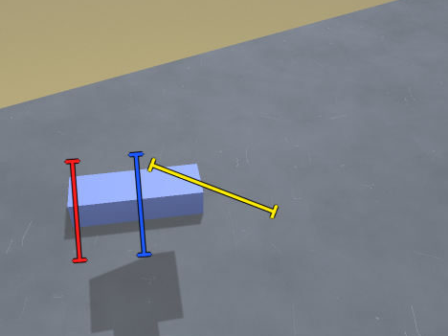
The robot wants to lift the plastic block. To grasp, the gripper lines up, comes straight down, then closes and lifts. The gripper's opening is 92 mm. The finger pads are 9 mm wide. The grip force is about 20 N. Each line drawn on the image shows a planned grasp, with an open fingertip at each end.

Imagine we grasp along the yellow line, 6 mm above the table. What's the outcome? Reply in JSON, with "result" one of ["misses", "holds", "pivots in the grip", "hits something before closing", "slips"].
{"result": "slips"}
